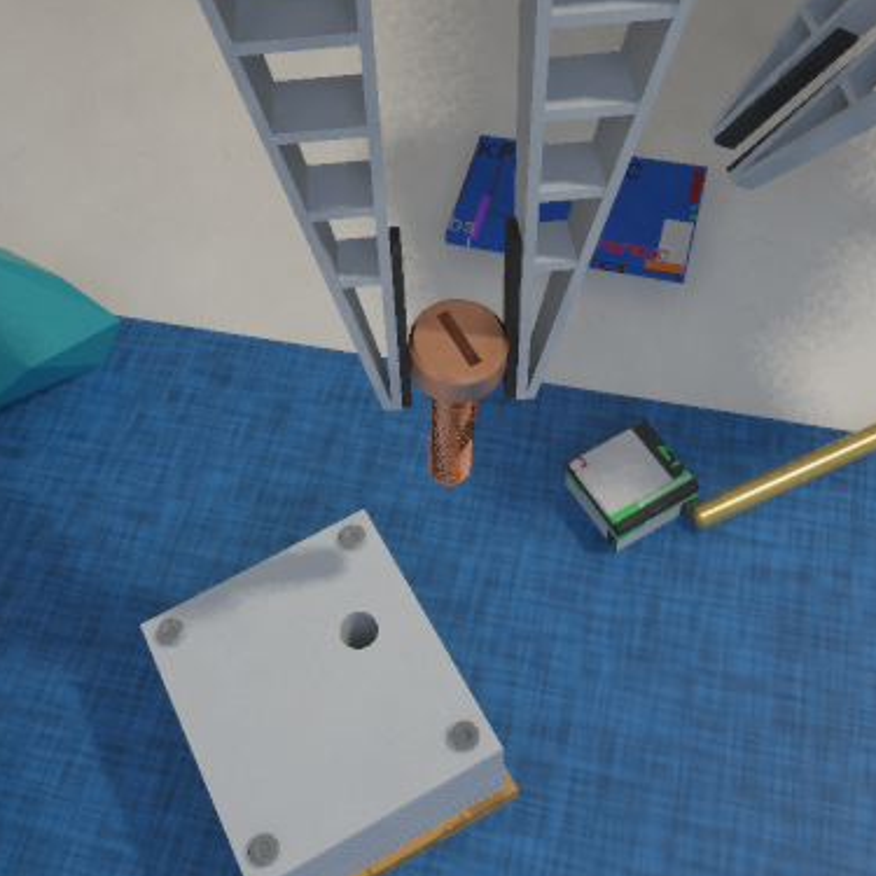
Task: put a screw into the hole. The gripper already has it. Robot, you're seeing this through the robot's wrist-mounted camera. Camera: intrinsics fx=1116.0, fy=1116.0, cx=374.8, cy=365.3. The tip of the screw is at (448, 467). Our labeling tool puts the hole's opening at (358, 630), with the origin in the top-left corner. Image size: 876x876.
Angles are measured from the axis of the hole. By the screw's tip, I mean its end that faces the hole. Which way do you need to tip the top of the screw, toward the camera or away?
away
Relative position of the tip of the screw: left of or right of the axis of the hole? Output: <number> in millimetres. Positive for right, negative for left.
24.6
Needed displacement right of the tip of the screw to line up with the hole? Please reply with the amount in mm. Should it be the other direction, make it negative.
-24.6
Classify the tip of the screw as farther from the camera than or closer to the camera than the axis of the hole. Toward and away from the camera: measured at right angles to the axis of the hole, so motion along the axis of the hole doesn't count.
Farther
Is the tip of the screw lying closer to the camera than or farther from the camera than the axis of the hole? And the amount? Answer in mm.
Farther, 10.9 mm
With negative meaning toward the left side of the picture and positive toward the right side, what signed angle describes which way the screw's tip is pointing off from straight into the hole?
-4.1°
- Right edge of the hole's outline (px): (377, 625)
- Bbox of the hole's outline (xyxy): [339, 611, 378, 649]
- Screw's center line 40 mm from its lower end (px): (456, 361)
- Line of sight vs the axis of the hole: 21.8°
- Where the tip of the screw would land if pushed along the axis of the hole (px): (459, 558)
